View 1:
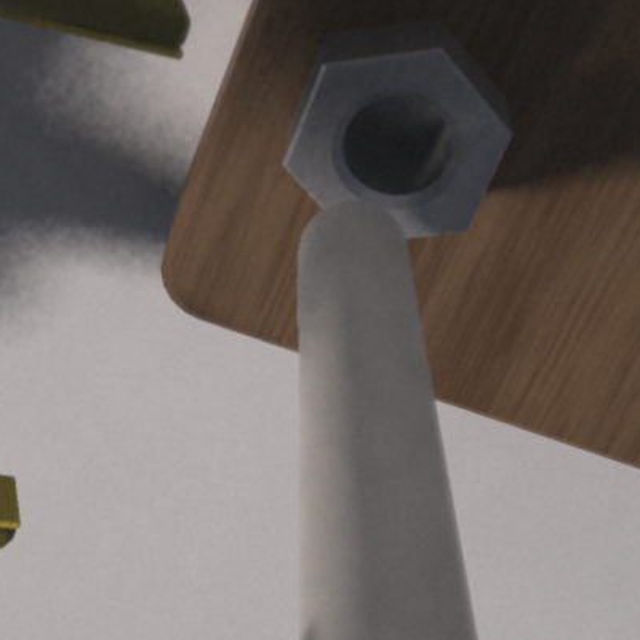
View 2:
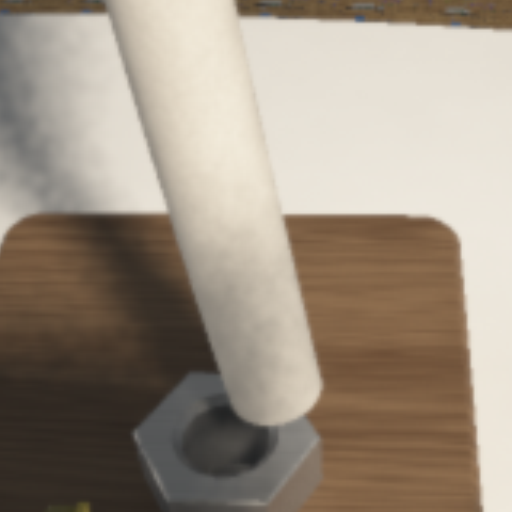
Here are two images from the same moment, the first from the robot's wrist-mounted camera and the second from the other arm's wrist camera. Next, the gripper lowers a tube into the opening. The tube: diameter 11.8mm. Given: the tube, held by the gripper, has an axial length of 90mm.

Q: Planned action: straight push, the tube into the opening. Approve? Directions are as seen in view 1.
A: Not yet. Tilt the tube's back end 3.2° left and 6.8° away from the camera, pivoting on its tip. Shift the tube 0.4 cm right and 0.7 cm towards the camera. Then slide it straight in.
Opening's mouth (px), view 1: (397, 151)
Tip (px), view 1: (353, 252)
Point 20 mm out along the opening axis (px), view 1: (396, 231)
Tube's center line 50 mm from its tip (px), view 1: (373, 478)
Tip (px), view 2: (275, 389)
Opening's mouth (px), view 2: (225, 434)
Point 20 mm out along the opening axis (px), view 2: (209, 334)
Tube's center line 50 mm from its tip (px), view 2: (180, 41)
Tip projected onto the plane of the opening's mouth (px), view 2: (280, 446)
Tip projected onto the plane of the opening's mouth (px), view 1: (355, 202)
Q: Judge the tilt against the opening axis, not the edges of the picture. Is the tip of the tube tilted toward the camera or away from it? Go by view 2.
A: toward
